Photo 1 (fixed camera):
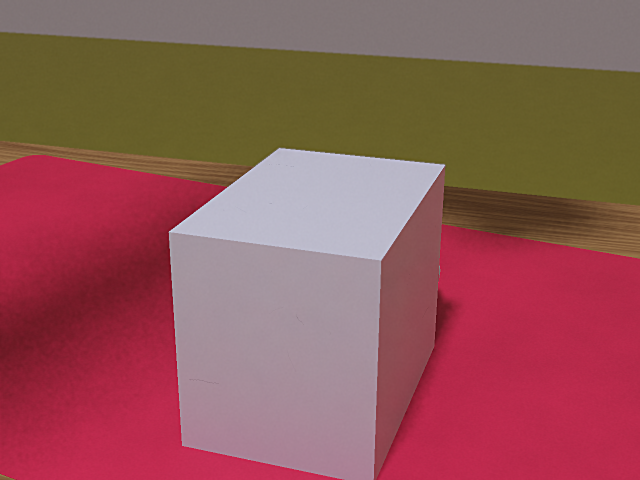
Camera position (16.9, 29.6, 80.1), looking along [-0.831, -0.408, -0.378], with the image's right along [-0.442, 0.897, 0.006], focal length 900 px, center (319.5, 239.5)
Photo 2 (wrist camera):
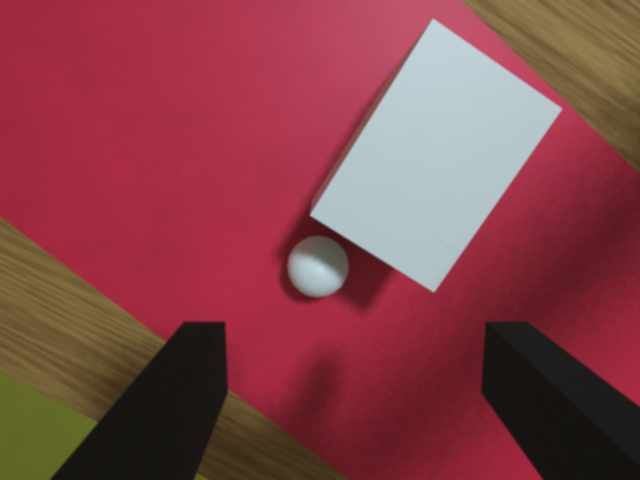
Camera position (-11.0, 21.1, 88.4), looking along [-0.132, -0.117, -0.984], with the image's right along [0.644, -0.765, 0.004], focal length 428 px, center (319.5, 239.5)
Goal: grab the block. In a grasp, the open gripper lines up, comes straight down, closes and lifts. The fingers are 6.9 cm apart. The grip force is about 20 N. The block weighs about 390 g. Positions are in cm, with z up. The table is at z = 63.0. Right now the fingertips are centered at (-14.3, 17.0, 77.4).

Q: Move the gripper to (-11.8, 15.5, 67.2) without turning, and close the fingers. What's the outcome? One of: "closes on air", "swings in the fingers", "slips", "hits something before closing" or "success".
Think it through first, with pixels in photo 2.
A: Open fingertips: (324, 247) and (461, 247)
Their height above the table: 4.2 cm
Way in: clear.
The fingers overlap it by 3.2 cm from their tips.
They meet a corner or a slope.
That's too steep for friction to hold.
Answer: slips

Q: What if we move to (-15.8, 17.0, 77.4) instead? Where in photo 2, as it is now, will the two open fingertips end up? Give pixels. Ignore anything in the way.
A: (194, 393) and (443, 393)

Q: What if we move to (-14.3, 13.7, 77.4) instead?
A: (320, 424) and (564, 424)

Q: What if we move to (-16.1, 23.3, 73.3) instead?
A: (81, 232) and (275, 232)

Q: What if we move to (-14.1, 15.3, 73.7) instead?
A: (290, 333) and (481, 333)

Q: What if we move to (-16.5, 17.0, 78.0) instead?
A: (172, 423) and (430, 422)

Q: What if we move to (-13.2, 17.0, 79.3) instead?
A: (242, 353) and (545, 353)

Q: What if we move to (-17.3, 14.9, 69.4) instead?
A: (260, 351) and (406, 351)

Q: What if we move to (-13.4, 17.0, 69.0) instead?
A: (277, 260) and (425, 260)
